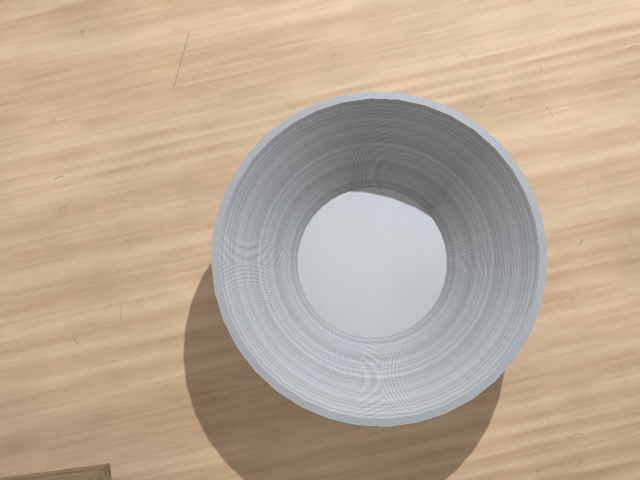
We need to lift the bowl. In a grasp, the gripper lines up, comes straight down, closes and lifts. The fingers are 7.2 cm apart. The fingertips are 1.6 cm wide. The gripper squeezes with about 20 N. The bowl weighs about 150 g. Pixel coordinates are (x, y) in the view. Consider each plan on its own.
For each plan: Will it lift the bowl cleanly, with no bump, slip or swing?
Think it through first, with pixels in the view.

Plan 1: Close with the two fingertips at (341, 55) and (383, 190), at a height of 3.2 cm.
Way in: clear.
The fingers overlap it by 2.1 cm from their tips.
Width at the pads: 2.0 cm
Once gripped, the pads press on it about 20° from head-on.
Weight: about 150 g
Center of mass: (374, 259), 6.9 cm horizontally from the middle of where it's gripped
That's more twist than the pads can resist.
Answer: No.

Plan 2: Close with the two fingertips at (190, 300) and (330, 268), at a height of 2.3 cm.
Way in: clear.
The fingers overlap it by 3.0 cm from their tips.
Width at the pads: 2.5 cm
Once gripped, the pads press on it about 20° from head-on.
Weight: about 150 g
Center of mass: (374, 259), 6.6 cm horizontally from the middle of where it's gripped
That's more twist than the pads can resist.
Answer: No.
